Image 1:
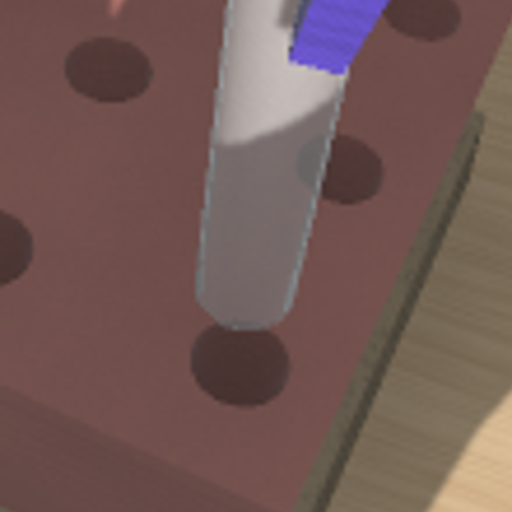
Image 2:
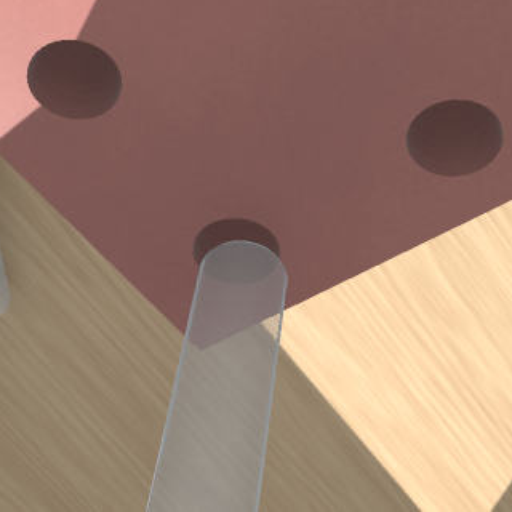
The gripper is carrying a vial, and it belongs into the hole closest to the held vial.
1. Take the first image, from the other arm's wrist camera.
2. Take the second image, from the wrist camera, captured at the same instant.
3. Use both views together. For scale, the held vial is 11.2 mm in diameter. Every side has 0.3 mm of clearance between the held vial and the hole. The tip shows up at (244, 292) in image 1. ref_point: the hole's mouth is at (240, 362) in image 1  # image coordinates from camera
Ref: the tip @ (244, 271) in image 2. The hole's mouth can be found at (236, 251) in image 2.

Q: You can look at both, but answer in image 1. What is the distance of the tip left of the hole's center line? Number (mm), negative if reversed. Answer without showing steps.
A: +1.8
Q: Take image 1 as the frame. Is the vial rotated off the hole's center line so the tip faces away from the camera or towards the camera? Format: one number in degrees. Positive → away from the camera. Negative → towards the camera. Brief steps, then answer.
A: Tip at (244, 292)
30 mm back along its center line: (274, 118)
If it were straight, that would be at (295, 112)
The difference has a component of 10.9 px towards the camera
At about 7.89 px/mm, that's 10.9 / 7.89 = 1.4 mm
Its rear end leans asin(1.4 / 30) = 3° that way, so its tip points away from the camera
Answer: +3
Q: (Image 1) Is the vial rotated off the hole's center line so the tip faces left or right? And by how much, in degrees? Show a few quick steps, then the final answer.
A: Tip at (244, 292)
30 mm back along its center line: (274, 118)
If it were straight, that would be at (295, 112)
The difference has a component of 17.7 px left
At about 10.72 px/mm, that's 17.7 / 10.72 = 1.7 mm
Its rear end leans asin(1.7 / 30) = 3° that way, so its tip points right
Answer: 3 degrees right
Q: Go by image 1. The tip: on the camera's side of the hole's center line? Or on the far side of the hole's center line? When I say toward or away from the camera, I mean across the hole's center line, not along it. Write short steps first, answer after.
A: Image 1: tip at (244, 292), hole at (240, 362)
Image 2: tip at (244, 271), hole at (236, 251)
Let g be the gap along the axis, d the offset away from image 1's camera, and s the offset to the right in image 1
s ≈ -1.8 mm
In image 1 it looks 7.7 mm out along the axis: 0.54 g + 0.84 d + 0.01 s = 7.7
In image 2 it looks 2.3 mm out along the axis: 0.67 g - 0.56 d + 0.49 s = 2.3
Solving: g = 8.1 mm, d = 4.0 mm
Answer: Far side
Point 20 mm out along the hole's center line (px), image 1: (270, 262)
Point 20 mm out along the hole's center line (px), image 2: (227, 363)
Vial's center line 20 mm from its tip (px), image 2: (223, 390)
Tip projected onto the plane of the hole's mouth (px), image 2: (247, 229)
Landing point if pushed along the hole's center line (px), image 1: (233, 331)
